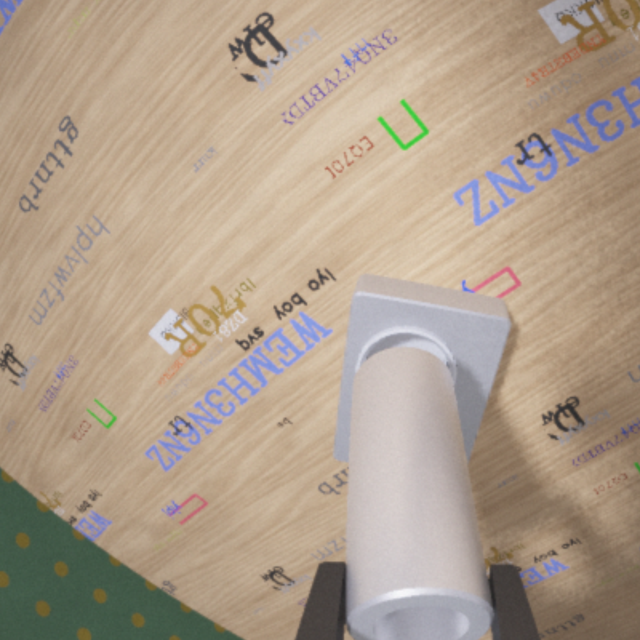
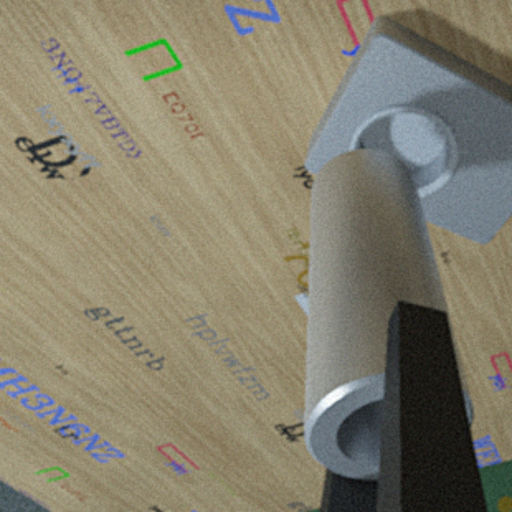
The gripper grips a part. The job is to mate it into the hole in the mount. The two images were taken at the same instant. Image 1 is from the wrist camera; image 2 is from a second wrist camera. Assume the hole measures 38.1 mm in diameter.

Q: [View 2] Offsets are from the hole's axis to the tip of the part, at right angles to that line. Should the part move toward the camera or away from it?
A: away

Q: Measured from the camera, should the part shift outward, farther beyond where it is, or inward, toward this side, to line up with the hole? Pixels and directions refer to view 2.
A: Outward

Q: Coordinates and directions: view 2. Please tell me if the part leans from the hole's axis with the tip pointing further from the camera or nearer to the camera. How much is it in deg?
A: Further, 3°

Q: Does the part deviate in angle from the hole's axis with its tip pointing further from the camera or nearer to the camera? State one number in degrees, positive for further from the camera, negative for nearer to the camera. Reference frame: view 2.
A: +3

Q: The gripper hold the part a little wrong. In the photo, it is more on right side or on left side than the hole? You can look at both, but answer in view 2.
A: Left side

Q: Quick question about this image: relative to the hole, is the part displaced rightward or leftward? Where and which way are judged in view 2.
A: It's displaced leftward.
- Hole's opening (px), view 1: (406, 375)
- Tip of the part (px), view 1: (403, 388)
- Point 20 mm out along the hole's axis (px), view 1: (404, 401)
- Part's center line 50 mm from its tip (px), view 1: (409, 491)
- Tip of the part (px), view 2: (365, 194)
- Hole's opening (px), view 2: (405, 156)
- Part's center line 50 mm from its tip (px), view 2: (375, 289)
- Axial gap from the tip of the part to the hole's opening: 35 mm
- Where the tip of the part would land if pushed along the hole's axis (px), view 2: (367, 144)
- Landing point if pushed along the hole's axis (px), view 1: (406, 343)
